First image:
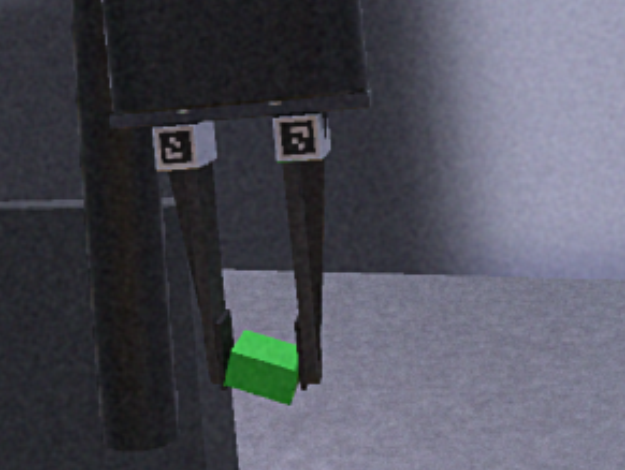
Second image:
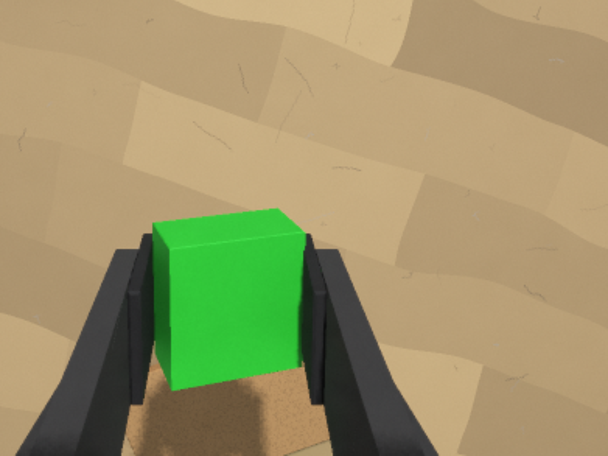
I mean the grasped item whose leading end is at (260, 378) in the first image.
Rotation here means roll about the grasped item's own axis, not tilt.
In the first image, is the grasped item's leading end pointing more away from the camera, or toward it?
toward
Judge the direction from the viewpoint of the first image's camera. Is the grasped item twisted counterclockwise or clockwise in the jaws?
clockwise
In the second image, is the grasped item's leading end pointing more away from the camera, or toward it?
away
